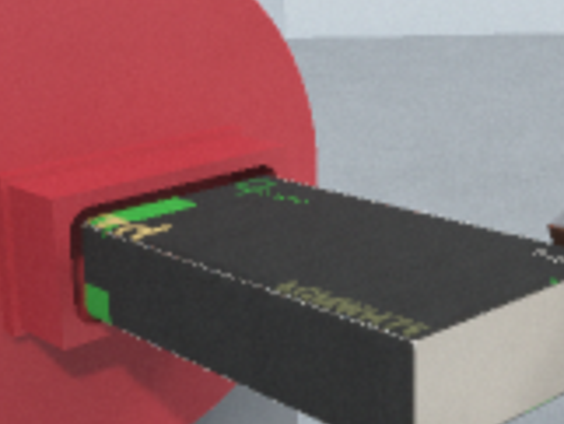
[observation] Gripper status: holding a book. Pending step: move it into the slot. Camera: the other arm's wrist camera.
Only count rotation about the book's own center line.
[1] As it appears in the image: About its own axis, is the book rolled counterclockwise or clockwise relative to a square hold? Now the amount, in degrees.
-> Clockwise, 28°

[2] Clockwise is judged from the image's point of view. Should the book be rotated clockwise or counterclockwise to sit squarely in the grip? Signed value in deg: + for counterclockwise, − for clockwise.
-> 28

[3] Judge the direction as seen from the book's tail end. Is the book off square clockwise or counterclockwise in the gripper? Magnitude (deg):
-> Clockwise, 28°

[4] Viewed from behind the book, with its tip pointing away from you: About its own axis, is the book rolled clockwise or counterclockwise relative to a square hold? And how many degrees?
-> Clockwise, 28°
